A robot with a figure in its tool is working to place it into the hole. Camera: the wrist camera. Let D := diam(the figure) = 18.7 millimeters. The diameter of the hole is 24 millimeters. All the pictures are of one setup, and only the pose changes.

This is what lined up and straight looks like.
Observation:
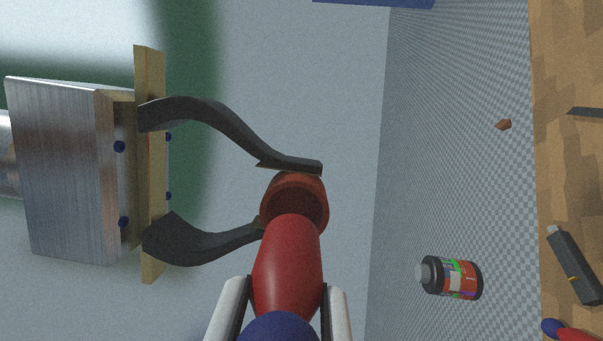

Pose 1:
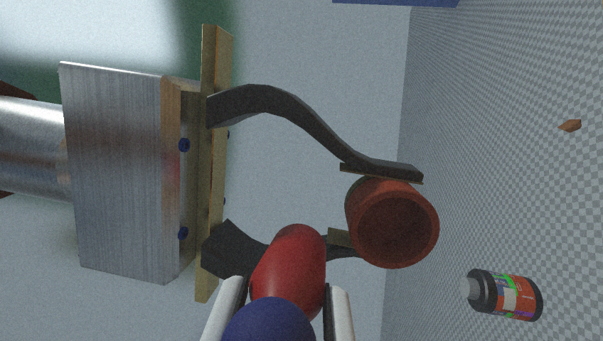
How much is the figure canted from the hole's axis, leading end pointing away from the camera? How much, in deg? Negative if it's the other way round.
9
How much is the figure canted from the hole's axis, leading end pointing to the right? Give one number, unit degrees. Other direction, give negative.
0
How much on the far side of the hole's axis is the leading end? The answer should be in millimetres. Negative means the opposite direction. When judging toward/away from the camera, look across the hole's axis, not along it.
1.1
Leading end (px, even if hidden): x=298, y=249
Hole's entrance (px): x=394, y=231

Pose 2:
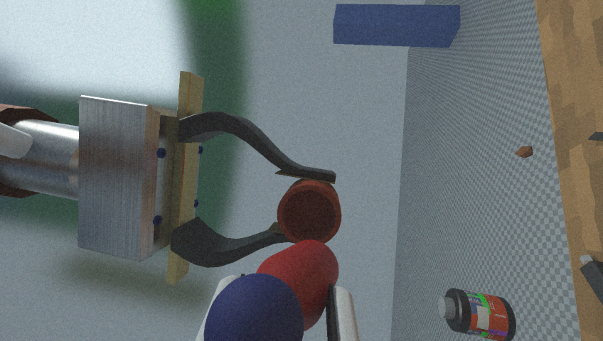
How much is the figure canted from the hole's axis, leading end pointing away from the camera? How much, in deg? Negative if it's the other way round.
14
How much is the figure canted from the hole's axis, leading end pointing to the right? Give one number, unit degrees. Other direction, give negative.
12
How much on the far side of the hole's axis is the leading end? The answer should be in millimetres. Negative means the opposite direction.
7.8
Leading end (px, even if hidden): x=311, y=268
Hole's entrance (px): x=308, y=216

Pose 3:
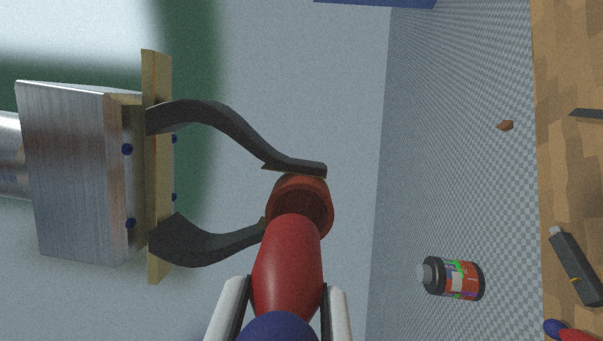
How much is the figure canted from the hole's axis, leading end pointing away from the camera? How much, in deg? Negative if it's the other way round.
0
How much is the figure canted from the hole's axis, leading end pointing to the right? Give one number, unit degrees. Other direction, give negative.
0
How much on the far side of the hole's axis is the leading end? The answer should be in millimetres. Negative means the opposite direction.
-1.1
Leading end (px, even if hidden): x=292, y=238
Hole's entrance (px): x=299, y=216

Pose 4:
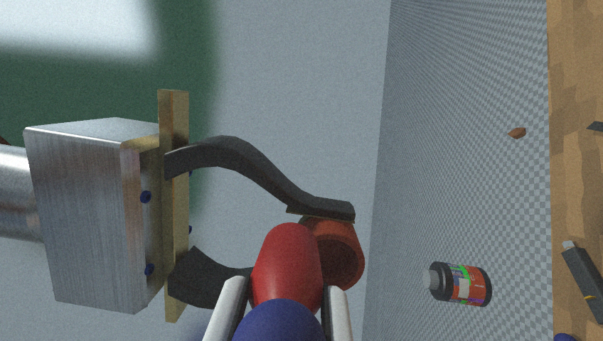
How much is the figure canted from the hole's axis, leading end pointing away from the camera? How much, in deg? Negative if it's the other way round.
11
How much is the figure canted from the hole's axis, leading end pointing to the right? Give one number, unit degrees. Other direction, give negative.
-1
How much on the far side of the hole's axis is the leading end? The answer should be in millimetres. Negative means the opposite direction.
-15.5
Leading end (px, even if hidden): x=290, y=248
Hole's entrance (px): x=328, y=265

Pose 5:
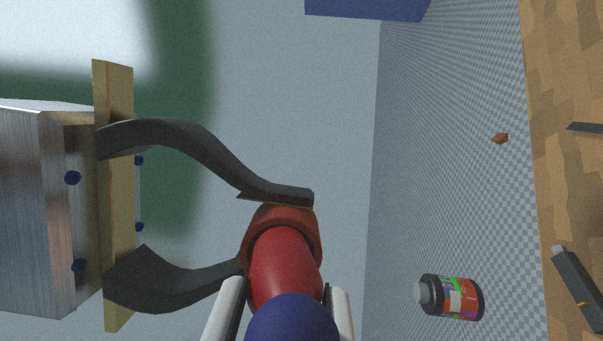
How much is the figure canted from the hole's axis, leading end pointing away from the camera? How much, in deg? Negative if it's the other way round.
11
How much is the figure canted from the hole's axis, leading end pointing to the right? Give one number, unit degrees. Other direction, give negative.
-5
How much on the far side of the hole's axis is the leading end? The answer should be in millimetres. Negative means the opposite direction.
-2.3
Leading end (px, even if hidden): x=280, y=252
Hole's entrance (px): x=281, y=255

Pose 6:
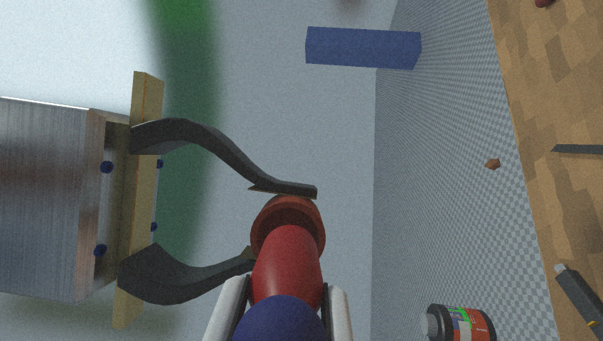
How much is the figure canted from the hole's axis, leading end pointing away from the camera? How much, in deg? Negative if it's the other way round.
0
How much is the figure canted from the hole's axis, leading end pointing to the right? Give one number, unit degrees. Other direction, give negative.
0
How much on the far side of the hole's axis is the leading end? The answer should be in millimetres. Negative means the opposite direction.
0.6
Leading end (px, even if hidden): x=289, y=251
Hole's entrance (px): x=287, y=238

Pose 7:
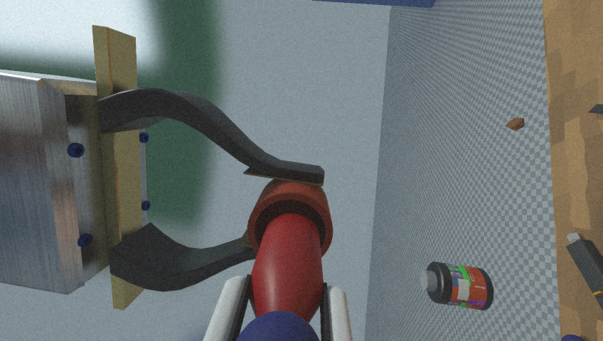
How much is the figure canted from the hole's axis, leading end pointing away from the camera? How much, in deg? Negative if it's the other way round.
0
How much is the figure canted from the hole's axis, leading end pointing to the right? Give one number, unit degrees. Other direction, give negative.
0
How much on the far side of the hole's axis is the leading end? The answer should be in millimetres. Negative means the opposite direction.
1.8
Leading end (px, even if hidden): x=291, y=238
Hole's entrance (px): x=289, y=232
